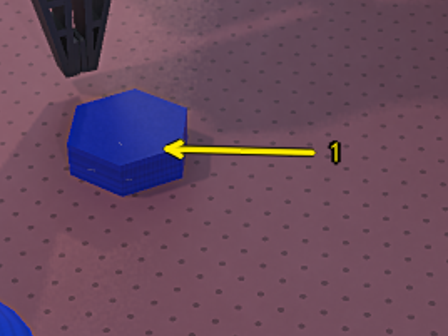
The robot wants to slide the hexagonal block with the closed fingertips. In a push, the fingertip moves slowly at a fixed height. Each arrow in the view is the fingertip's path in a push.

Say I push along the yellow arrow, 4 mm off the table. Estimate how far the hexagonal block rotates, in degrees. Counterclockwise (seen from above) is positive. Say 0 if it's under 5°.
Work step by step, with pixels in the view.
The push goes from (312, 152) to (167, 148).
In the view, it goes mostly left.
The center of mass is at (128, 141). Projected to the push's height, it's at (129, 146).
The push's line passes through the center of mass.
Pushing left, through the center of mass, slides it with almost no turn.
Answer: 0
